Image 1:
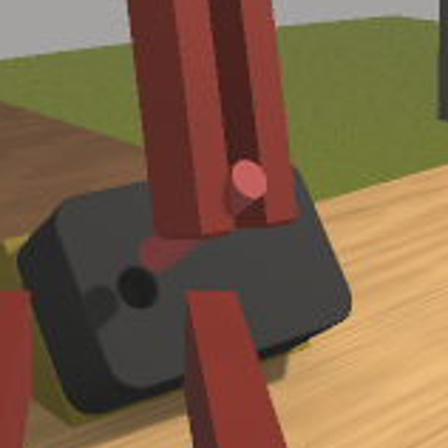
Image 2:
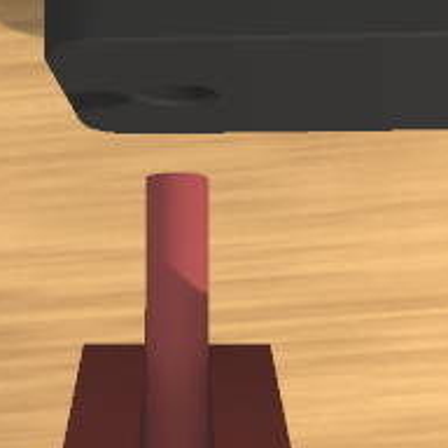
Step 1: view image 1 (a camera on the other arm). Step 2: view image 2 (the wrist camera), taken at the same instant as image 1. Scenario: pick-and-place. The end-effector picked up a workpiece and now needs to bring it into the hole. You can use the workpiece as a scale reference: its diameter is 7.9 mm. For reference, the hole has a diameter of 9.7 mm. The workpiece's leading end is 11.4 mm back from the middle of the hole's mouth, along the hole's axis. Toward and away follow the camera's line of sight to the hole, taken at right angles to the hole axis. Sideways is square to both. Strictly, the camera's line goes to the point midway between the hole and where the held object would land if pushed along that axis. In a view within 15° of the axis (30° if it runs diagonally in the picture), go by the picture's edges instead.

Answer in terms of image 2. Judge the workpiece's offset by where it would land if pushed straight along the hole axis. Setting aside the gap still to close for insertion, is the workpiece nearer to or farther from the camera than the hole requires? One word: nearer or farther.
nearer
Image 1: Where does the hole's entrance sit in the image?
(138, 287)
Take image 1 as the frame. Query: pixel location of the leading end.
(155, 255)
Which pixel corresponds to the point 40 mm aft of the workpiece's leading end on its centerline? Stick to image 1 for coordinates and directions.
(248, 180)
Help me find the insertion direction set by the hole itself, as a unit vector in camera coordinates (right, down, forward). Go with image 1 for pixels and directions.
[-0.41, 0.35, 0.84]
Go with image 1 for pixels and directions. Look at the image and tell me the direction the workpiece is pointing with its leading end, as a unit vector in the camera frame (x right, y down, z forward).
[-0.41, 0.35, 0.84]
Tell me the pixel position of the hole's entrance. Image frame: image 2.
(177, 95)
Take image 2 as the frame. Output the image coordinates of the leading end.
(176, 178)
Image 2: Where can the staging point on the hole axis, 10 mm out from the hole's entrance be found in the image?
(177, 172)
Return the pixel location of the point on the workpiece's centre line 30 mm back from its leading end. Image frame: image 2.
(176, 418)
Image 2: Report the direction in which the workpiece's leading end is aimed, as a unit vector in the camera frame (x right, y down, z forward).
[0.00, -1.00, 0.09]
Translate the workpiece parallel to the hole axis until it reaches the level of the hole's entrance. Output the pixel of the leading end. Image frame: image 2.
(176, 88)
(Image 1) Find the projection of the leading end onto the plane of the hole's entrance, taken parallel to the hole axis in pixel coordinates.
(132, 273)
